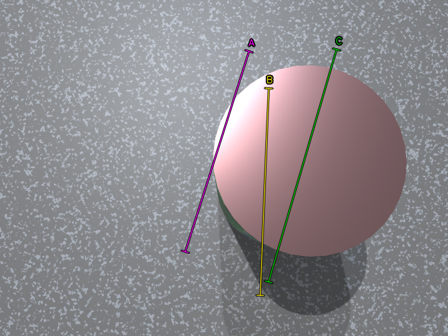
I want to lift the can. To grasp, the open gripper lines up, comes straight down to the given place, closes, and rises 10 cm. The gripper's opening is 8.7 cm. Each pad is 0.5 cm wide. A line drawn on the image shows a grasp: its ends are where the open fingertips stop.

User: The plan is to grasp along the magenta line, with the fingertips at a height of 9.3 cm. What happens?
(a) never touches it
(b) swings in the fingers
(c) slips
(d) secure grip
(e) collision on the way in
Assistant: c
